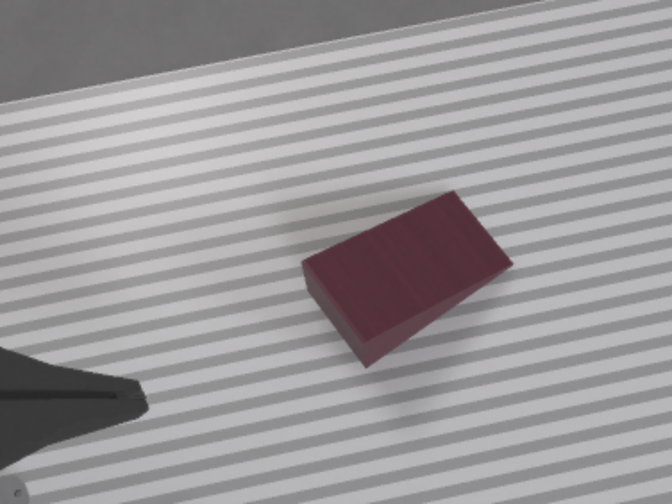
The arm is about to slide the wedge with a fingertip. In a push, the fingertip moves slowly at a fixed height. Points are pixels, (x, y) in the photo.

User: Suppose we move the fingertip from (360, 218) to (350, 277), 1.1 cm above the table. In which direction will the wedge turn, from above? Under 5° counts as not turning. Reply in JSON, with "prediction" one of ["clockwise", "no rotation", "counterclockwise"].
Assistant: {"prediction": "counterclockwise"}
